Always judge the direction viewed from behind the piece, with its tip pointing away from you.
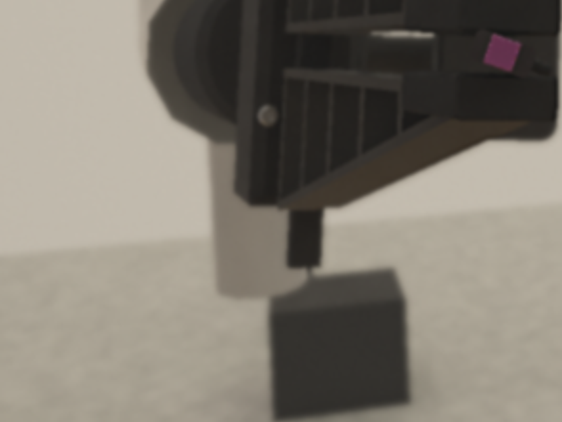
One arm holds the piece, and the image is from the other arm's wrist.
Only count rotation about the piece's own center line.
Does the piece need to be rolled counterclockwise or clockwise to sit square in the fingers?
Clockwise
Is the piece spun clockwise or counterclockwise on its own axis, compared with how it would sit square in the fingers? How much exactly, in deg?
18° counterclockwise
